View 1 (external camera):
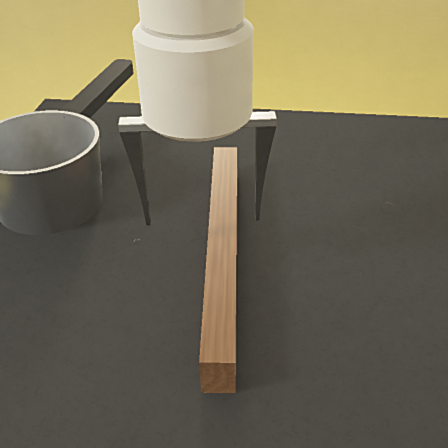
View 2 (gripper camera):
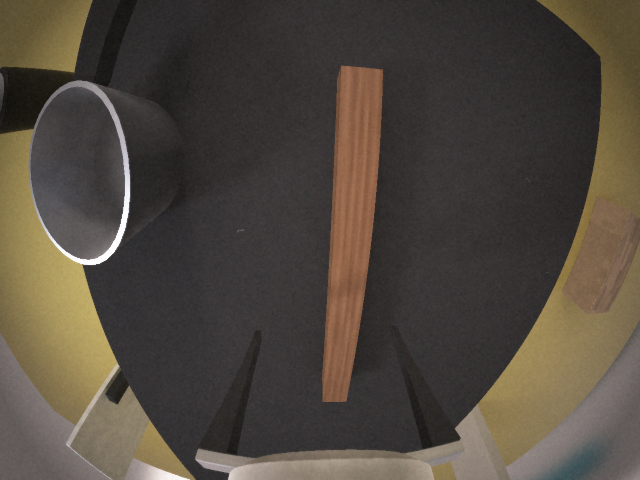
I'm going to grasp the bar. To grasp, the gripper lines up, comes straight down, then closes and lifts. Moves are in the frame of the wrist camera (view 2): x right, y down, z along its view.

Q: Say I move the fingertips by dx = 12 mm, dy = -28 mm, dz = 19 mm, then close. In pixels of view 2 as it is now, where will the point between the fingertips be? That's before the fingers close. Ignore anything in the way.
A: (344, 281)

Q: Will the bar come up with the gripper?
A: Yes

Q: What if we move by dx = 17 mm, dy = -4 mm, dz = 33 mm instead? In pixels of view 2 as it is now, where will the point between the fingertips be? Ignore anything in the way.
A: (348, 311)

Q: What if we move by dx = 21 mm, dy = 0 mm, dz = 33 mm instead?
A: (353, 317)

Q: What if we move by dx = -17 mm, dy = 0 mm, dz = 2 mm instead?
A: (297, 332)
